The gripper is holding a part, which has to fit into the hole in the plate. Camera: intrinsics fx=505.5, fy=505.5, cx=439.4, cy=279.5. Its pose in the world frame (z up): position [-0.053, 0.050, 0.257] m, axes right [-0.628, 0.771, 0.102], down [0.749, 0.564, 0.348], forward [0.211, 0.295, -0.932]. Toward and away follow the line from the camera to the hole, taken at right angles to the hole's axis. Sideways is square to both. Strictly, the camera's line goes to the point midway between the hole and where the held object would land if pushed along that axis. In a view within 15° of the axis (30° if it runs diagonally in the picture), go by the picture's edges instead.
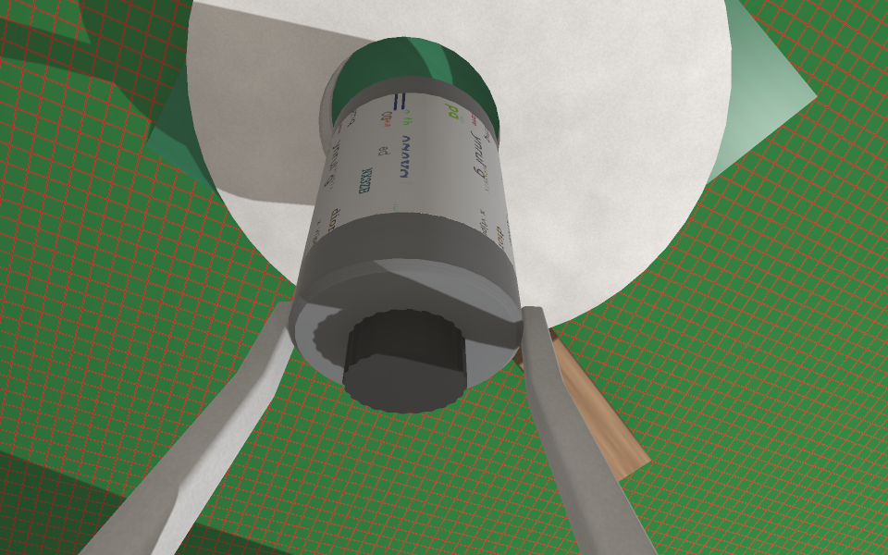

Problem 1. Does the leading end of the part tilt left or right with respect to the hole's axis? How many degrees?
11° left
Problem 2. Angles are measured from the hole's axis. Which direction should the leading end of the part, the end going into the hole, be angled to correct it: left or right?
right
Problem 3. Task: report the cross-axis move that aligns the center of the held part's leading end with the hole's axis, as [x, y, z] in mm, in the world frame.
[-0.3, -4.7, 0.1]
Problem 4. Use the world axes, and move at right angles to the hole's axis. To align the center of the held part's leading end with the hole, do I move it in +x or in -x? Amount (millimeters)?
0.3 mm -x
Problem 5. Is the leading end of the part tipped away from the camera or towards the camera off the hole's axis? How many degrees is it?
11° towards
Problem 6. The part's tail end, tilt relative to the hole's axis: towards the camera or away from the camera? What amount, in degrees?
11° away
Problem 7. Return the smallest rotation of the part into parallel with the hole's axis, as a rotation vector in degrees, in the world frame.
[13, -8, -4]
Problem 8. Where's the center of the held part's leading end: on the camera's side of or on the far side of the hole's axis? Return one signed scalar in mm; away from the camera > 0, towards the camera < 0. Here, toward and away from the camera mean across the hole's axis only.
1.5
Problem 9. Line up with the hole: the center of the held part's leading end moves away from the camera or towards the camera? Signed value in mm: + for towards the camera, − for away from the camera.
1.5
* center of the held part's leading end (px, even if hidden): (414, 152)
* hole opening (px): (408, 136)
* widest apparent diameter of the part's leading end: 154 px
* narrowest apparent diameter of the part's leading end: 130 px
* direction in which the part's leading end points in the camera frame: [-0.01, -0.75, 0.66]
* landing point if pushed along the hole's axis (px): (417, 144)
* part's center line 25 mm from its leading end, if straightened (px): (404, 177)
